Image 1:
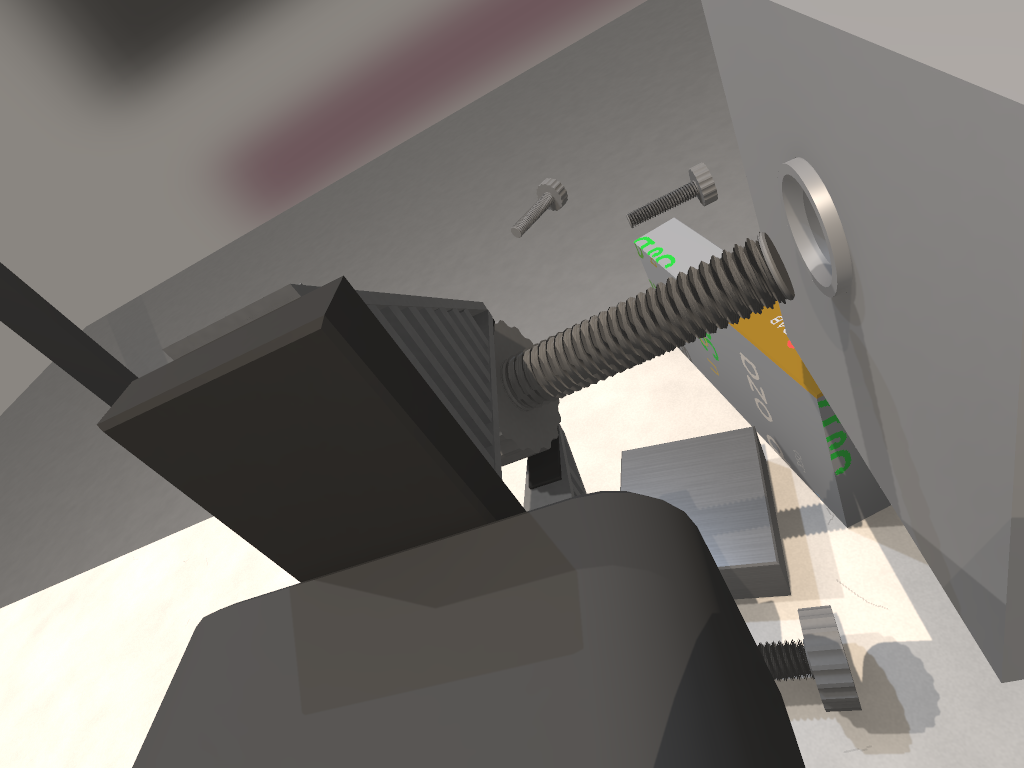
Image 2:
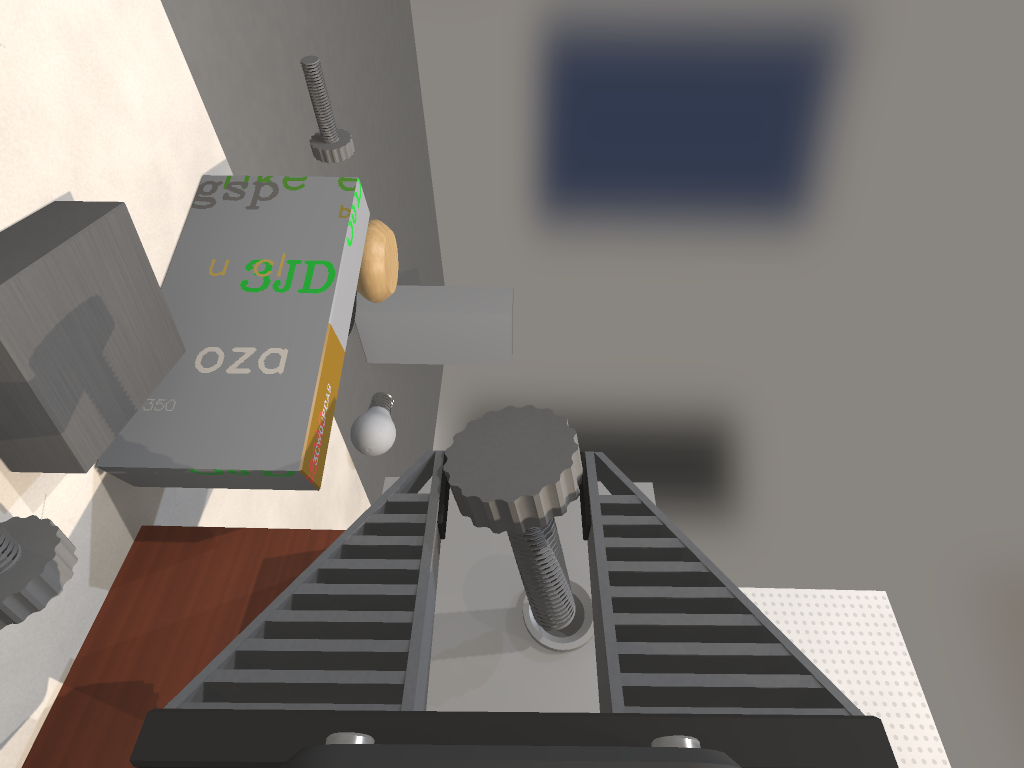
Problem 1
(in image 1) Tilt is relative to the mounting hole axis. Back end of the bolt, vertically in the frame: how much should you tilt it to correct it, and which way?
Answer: 4°, up
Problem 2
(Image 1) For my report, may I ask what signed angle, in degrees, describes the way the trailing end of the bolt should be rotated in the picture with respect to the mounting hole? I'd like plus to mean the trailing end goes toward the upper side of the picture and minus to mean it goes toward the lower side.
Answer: +4°
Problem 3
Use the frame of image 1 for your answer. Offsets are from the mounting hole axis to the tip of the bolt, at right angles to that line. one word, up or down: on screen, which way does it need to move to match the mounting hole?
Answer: up
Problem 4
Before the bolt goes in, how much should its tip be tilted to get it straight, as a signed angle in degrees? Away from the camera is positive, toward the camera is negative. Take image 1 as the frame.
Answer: +15°
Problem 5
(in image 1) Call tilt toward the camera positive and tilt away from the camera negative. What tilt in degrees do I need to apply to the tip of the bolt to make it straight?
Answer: -15°
